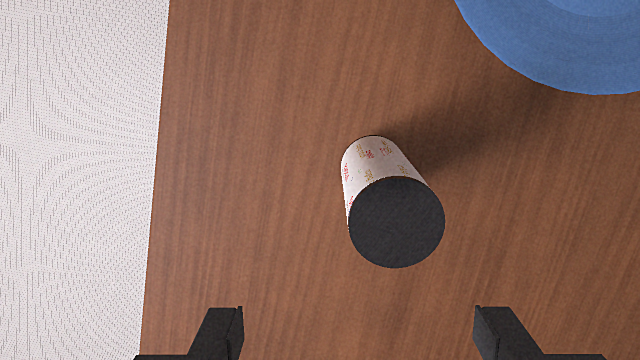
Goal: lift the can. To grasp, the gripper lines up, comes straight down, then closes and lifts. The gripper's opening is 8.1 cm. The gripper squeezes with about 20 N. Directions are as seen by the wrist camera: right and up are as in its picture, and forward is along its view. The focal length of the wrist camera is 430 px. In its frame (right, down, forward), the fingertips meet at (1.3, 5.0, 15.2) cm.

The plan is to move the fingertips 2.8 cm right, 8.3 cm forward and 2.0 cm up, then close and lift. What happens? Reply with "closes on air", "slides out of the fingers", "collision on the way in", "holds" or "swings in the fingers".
closes on air

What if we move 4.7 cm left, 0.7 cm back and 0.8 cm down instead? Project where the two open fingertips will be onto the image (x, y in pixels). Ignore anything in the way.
(99, 354) and (339, 353)

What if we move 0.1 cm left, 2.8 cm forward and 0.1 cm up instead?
(254, 297) and (448, 296)

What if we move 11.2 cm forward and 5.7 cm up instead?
(276, 170) and (408, 168)
